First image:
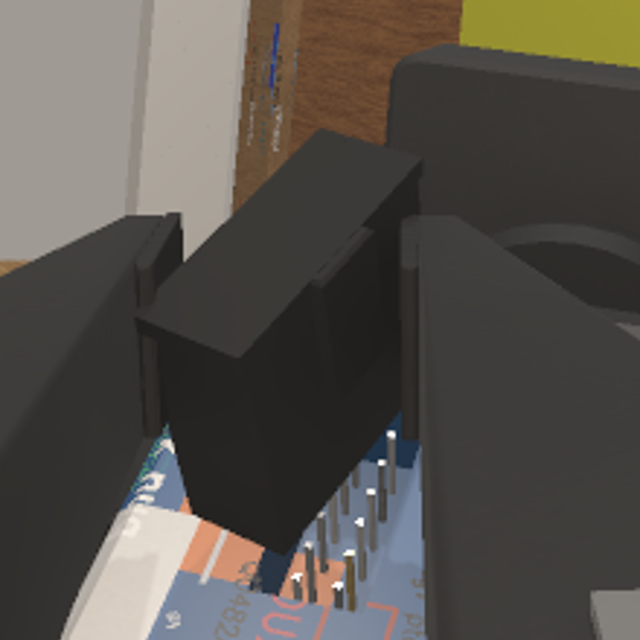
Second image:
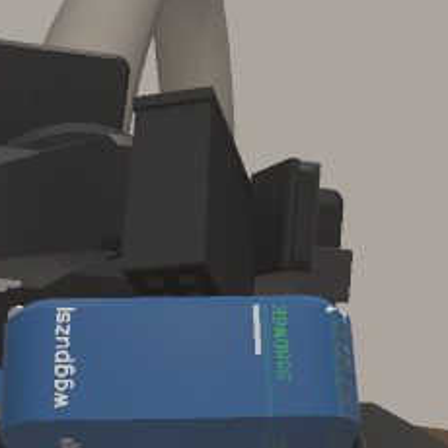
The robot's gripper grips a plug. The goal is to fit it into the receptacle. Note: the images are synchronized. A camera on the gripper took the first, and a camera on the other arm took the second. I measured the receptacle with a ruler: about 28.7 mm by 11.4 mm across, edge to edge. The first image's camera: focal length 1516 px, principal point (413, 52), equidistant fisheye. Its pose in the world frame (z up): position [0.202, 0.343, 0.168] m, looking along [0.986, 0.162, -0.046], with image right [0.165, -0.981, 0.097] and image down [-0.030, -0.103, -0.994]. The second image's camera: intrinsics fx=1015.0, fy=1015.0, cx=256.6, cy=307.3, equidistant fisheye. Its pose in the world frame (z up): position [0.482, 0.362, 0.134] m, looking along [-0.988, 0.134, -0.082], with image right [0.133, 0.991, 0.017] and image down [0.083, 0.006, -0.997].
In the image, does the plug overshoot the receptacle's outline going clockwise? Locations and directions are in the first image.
Yes.

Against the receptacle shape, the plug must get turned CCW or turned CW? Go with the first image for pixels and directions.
CCW

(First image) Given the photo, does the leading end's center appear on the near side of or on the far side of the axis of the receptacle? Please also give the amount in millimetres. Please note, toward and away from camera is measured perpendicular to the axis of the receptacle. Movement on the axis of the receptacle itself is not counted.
far side, 3 mm

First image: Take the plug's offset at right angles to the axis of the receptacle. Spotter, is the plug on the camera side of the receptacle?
No

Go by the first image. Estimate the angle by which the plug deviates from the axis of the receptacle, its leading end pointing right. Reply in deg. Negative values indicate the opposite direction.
4

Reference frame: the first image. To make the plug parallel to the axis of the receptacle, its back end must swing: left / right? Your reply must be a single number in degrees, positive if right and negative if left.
4

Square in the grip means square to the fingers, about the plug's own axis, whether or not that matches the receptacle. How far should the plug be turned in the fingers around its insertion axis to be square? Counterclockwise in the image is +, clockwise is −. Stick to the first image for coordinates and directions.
31°

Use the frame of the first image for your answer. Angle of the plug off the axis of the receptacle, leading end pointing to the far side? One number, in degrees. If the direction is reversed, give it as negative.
0

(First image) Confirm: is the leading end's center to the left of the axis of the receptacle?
yes

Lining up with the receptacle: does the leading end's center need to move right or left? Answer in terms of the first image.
right

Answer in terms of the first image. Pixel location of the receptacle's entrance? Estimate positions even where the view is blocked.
(345, 493)

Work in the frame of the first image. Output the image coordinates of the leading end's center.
(317, 441)

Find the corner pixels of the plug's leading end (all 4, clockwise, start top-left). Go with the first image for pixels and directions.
(346, 337), (434, 369), (284, 558), (192, 516)

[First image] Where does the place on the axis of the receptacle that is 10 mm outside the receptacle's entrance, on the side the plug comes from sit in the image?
(342, 426)

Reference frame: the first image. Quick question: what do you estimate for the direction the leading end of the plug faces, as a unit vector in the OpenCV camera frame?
[0.07, 0.83, 0.55]

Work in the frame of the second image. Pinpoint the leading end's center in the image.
(192, 317)

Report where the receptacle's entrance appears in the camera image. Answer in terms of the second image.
(168, 357)

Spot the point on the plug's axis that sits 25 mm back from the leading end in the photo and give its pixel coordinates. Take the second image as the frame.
(199, 166)

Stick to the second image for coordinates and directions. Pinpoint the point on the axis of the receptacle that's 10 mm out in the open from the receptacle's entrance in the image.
(167, 291)

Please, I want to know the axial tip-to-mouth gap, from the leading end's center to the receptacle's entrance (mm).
5 mm

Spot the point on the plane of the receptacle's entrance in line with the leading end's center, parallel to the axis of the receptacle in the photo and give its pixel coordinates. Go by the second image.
(192, 351)

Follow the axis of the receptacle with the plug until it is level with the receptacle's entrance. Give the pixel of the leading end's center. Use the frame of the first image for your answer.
(319, 474)

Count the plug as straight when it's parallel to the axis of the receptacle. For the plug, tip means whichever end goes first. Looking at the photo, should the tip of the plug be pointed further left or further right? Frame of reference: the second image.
It should be pointed further right.

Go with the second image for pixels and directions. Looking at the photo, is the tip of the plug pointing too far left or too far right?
It's pointing too far left.
